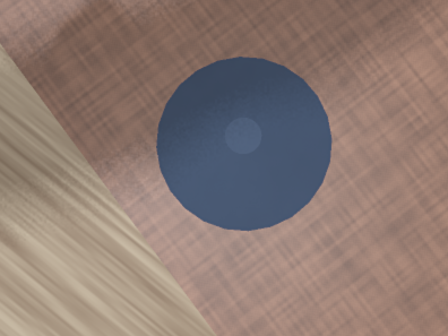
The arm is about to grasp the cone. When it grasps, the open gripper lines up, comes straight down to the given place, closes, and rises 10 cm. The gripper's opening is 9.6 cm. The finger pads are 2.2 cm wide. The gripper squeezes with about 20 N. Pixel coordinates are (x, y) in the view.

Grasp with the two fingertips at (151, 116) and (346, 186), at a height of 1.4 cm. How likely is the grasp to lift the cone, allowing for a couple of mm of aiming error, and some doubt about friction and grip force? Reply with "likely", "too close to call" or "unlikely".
unlikely
